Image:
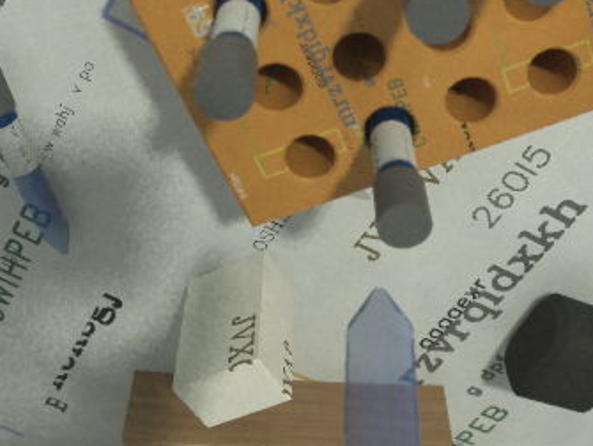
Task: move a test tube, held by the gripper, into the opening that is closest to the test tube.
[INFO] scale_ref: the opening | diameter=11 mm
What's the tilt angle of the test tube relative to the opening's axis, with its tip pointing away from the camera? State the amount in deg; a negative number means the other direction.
+1
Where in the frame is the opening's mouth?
(359, 58)
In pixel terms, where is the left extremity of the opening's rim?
(332, 61)
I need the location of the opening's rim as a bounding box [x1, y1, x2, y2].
[332, 34, 386, 82]
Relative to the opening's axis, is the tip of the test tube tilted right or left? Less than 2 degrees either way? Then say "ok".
Right
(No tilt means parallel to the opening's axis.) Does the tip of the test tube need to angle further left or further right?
Further left
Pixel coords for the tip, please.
(379, 293)
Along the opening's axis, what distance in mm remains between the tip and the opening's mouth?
72 mm
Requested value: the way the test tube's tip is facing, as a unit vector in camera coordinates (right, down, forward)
[0.00, -0.52, 0.86]
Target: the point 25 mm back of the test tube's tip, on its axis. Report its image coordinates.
(381, 439)
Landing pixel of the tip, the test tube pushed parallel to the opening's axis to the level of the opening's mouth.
(355, 58)
